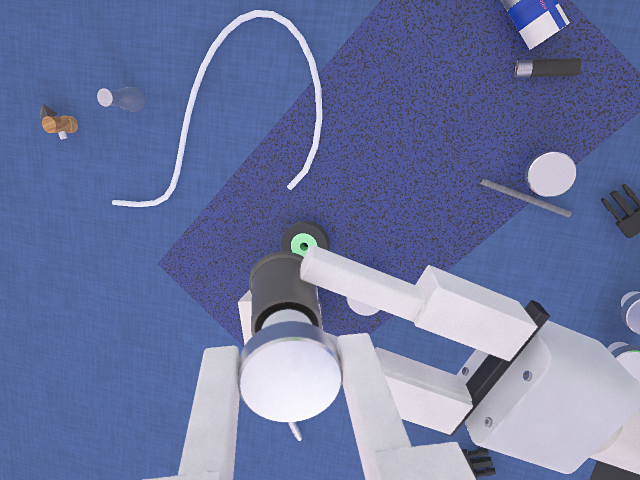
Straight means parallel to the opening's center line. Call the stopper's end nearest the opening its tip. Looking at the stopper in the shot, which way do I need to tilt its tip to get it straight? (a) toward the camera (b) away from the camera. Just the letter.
a
